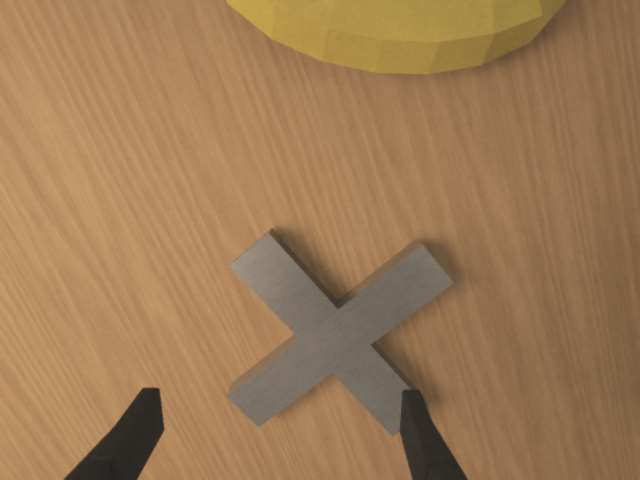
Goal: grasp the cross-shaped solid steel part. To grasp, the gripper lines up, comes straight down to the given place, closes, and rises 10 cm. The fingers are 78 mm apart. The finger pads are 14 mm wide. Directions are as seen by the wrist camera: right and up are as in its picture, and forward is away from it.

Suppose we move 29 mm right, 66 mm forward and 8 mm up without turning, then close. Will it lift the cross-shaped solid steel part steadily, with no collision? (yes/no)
yes

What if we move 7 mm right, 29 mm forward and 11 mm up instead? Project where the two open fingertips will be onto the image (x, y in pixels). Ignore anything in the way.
[209, 349] and [401, 350]

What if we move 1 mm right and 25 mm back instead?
[127, 451] and [425, 454]
